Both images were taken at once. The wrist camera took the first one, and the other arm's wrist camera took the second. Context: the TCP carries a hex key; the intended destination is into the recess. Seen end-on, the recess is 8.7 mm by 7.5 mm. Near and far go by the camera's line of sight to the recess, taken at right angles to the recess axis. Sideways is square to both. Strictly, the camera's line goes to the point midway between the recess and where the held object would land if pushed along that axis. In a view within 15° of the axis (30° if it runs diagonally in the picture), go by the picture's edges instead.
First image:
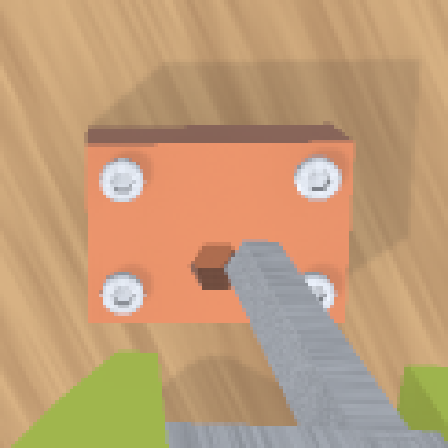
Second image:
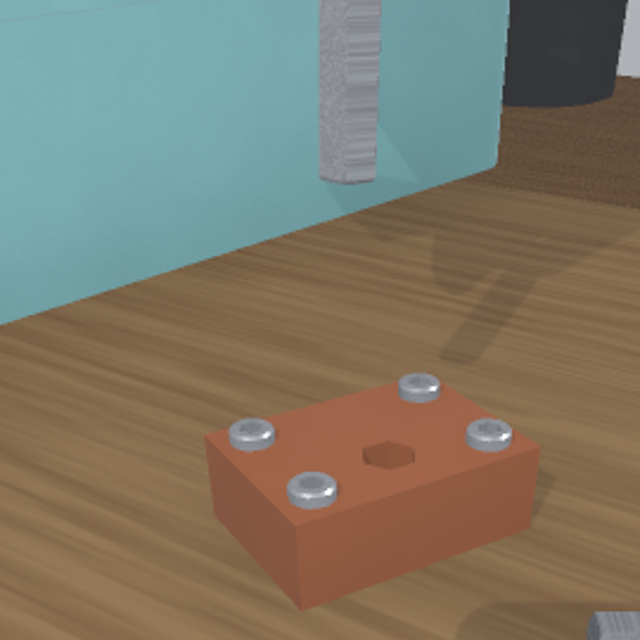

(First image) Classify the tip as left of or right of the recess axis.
right
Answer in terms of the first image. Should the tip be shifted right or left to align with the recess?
left
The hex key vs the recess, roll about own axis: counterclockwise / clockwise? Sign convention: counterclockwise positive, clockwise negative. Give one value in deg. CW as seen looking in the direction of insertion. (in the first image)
-3
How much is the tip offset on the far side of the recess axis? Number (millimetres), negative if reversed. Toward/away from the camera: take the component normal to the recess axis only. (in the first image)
-11
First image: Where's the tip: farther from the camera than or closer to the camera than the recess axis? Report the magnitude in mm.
closer, 11 mm
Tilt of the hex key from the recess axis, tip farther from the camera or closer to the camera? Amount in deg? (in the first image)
closer, 1°
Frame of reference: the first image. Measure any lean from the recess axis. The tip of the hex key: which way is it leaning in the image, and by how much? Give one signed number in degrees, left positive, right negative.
2°
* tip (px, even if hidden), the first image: [257, 268]
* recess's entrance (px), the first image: [216, 267]
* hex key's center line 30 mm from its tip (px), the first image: [326, 385]
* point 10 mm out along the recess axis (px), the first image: [224, 290]
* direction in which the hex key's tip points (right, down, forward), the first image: [0.03, -0.23, 0.97]
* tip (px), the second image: [347, 178]
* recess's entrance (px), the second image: [388, 455]
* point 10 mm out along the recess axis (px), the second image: [389, 389]
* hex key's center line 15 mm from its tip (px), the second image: [349, 35]
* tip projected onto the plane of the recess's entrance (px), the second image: [351, 421]
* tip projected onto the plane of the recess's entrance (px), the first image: [223, 193]
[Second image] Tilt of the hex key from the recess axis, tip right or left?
left
